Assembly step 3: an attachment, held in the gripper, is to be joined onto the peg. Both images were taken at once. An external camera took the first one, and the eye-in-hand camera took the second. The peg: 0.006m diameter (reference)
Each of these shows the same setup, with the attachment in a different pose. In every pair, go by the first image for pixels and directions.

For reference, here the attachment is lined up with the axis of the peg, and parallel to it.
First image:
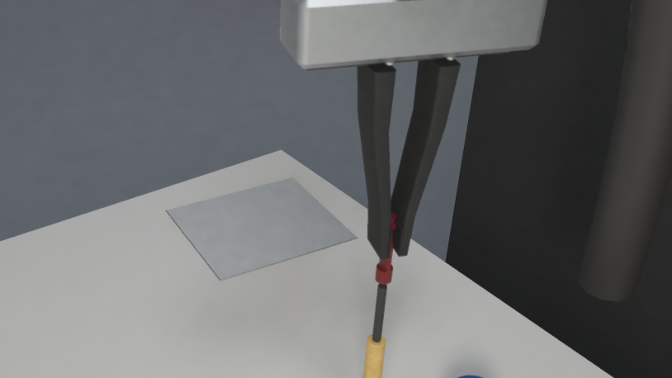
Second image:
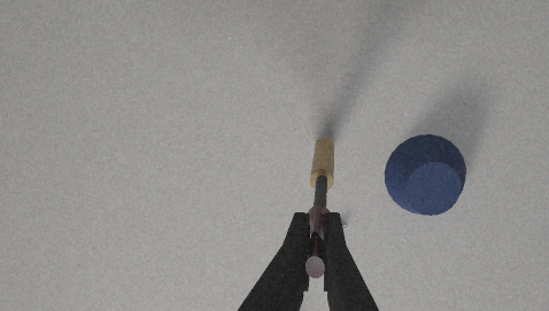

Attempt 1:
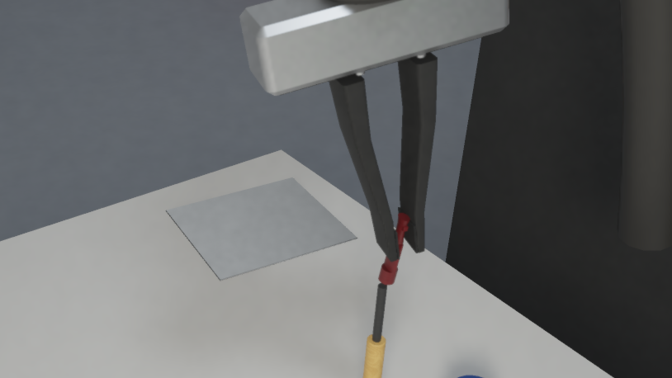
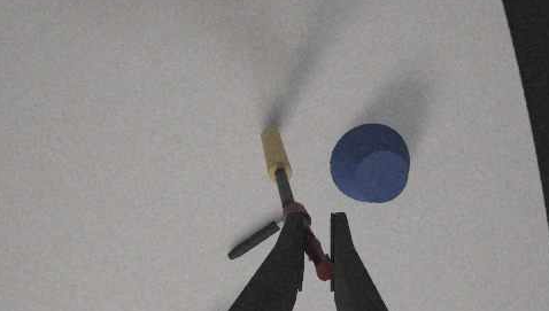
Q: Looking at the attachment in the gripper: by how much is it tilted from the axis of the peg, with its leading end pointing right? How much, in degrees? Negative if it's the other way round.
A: -7
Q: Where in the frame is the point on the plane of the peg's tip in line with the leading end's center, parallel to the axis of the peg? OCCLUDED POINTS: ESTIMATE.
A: (385, 286)
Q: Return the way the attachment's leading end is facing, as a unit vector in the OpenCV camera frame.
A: [-0.15, 0.83, 0.54]
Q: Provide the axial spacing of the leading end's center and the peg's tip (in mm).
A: 5.2 mm

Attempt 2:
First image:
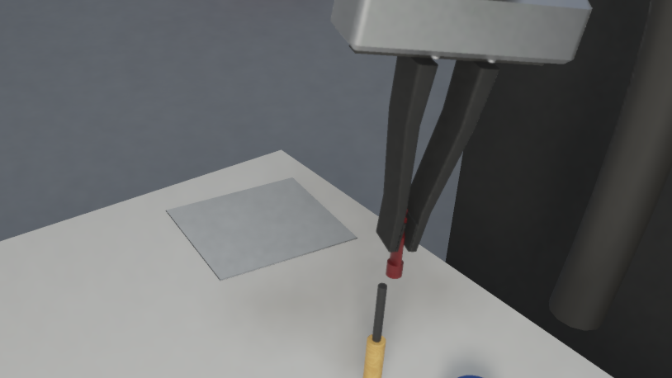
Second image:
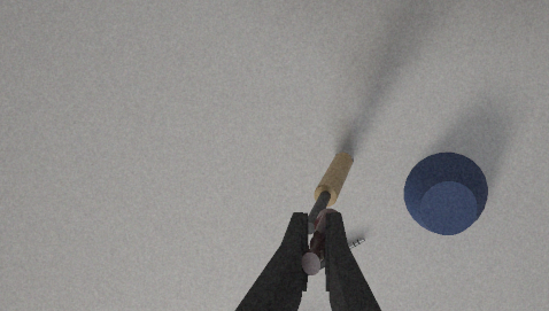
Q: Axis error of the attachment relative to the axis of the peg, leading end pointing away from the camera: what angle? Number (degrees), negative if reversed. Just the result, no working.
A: -3
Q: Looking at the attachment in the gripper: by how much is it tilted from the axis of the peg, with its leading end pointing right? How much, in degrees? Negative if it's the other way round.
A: 0
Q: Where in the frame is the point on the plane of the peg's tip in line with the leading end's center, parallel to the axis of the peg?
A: (393, 277)
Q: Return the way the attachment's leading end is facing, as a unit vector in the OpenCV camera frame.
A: [-0.04, 0.87, 0.49]
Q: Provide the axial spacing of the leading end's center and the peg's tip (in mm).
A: 2.6 mm

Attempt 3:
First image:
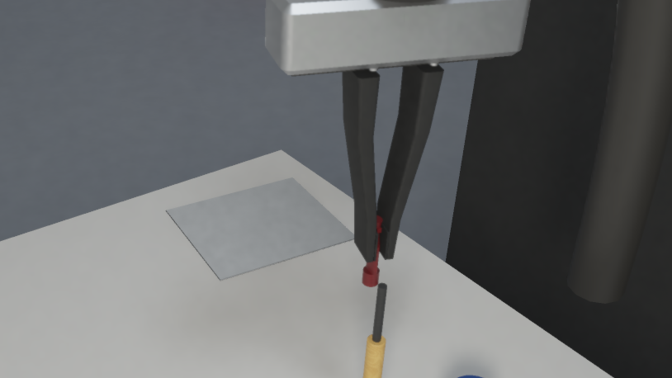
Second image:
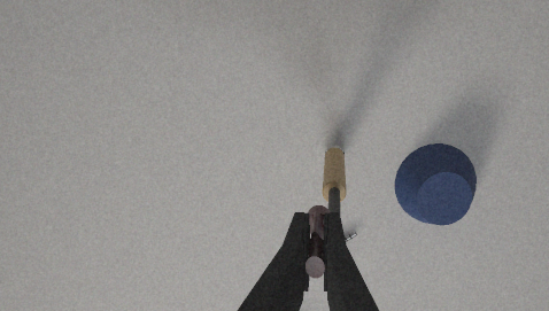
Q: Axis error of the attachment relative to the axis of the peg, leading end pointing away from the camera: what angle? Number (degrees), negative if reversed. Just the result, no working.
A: 0
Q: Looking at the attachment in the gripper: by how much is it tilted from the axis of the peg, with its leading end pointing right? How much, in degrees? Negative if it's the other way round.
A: 0
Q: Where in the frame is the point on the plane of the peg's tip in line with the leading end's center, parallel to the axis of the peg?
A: (370, 282)
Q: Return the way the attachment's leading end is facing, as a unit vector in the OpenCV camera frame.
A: [-0.03, 0.85, 0.53]
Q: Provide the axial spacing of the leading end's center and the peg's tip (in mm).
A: 0.1 mm

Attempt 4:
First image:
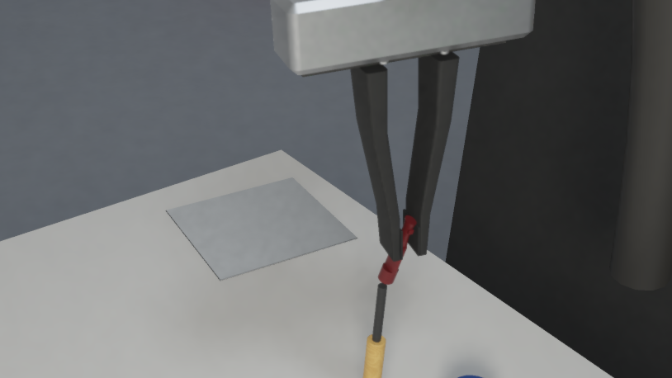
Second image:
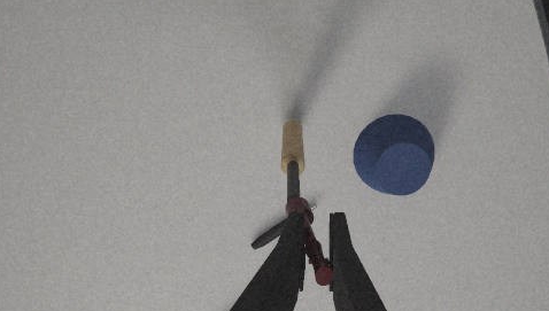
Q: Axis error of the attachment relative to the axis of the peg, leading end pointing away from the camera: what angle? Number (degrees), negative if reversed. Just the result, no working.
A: 2
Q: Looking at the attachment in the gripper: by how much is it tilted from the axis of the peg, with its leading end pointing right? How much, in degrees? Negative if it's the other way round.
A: -13
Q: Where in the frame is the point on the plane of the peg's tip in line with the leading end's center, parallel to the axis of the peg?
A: (384, 286)
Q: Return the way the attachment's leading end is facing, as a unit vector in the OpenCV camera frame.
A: [-0.24, 0.78, 0.58]
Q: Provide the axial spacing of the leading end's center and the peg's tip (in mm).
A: 5.6 mm
